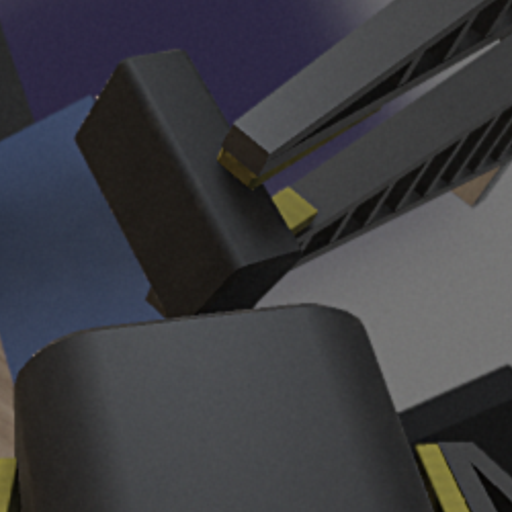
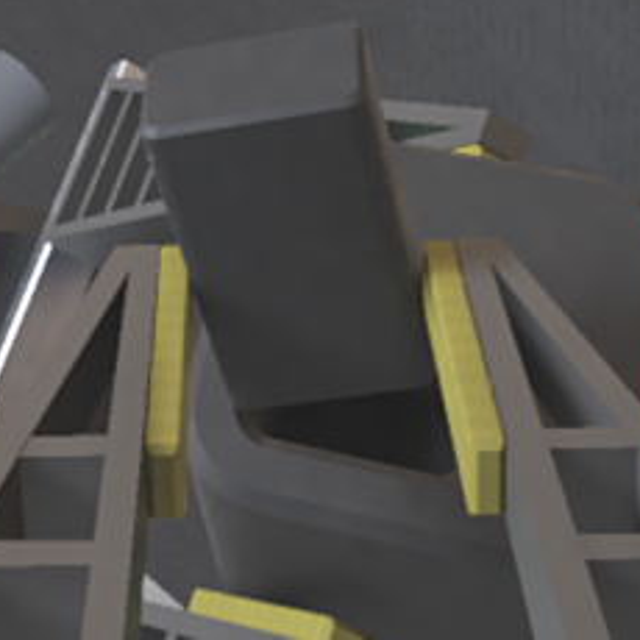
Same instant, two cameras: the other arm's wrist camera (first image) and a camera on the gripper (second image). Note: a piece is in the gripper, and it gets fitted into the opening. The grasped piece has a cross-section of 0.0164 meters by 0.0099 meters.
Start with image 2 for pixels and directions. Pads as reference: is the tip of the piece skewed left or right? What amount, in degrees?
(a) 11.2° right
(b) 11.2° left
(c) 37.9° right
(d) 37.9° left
a
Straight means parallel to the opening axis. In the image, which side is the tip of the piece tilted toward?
Right
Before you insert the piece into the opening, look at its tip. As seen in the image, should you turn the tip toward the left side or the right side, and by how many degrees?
The left side, 7.6 degrees
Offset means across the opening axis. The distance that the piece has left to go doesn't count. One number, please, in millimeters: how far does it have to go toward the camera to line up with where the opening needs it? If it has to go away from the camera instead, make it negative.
-1.5 mm
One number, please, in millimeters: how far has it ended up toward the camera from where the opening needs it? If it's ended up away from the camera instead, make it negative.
+1.5 mm
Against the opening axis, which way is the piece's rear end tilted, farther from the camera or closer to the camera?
Farther
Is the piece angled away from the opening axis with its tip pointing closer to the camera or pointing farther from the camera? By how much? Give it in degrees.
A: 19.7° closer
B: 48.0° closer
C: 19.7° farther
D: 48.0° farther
A
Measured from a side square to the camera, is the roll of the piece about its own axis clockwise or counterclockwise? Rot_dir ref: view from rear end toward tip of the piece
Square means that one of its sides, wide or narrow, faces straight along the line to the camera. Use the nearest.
Clockwise
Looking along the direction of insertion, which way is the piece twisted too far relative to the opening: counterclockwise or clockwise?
counterclockwise
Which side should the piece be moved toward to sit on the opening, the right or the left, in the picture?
right
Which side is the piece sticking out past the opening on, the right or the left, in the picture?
left
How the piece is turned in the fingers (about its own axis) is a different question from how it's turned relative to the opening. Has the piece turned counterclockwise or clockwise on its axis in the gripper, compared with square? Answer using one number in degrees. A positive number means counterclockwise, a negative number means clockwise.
-1.8
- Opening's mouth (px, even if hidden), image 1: (240, 382)
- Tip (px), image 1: (240, 298)
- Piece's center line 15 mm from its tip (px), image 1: (178, 187)
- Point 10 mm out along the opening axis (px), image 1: (218, 305)
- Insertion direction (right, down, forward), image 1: [0.16, 0.76, -0.63]
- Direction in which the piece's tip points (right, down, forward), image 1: [0.42, 0.82, -0.38]
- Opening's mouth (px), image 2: (364, 384)
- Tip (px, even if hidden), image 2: (332, 355)
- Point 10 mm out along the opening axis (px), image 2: (360, 332)
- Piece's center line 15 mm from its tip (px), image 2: (291, 214)
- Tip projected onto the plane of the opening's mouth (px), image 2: (337, 404)
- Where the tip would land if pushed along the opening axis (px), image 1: (262, 370)
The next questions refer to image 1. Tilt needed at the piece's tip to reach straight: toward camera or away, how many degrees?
Toward, 17.5°
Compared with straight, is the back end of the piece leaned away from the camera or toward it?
Toward the camera
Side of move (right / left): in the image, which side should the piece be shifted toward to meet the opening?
Left
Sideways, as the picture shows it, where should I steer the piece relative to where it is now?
Further left
